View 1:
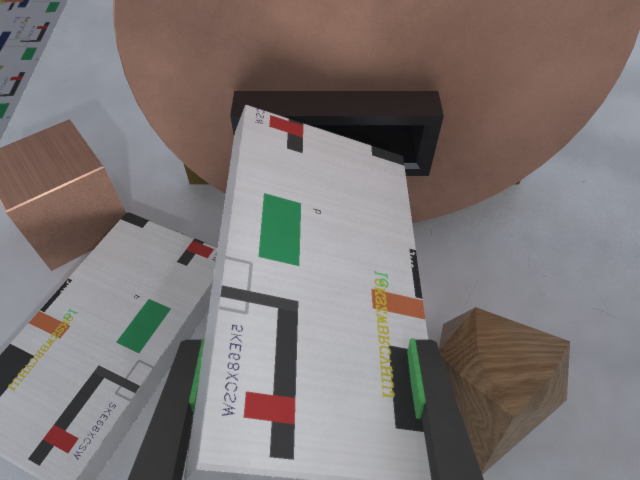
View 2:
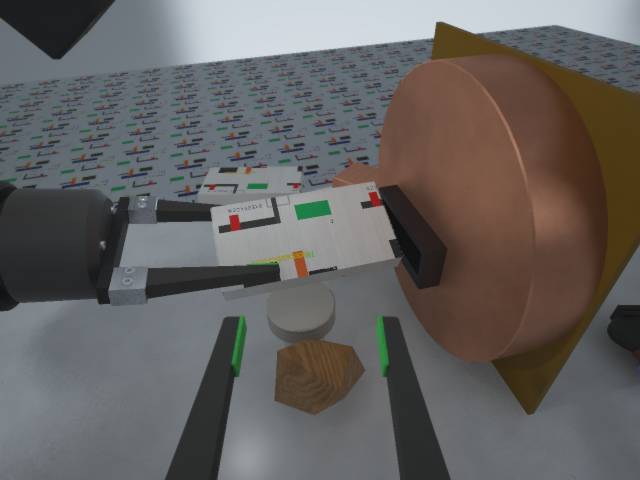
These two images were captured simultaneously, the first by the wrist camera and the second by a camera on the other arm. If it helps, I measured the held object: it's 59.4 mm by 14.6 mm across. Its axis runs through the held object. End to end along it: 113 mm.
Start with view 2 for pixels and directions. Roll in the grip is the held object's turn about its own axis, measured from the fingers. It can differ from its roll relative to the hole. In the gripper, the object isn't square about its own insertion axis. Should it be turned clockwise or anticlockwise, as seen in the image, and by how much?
anticlockwise, 23°

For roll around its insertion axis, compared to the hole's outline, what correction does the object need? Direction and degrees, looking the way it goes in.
Counterclockwise 23°

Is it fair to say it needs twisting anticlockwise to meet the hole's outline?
Yes

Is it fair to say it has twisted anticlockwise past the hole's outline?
No

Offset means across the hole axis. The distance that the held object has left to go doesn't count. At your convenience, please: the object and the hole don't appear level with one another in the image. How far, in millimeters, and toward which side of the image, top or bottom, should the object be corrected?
Toward the bottom, 9 mm

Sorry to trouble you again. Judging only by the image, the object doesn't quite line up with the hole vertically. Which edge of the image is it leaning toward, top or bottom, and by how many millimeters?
Top, 9 mm
